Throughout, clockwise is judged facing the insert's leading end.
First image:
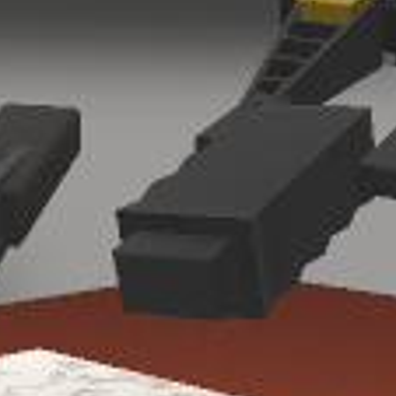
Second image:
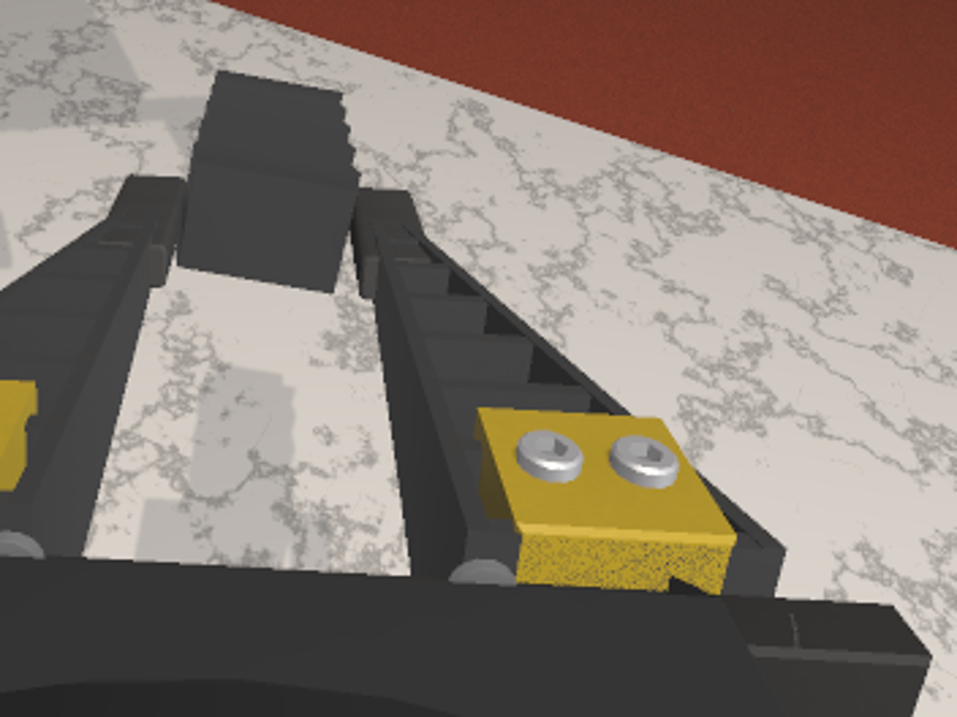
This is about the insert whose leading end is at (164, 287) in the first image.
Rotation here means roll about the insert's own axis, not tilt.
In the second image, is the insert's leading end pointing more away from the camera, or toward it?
away
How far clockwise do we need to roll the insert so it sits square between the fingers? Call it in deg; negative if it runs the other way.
7
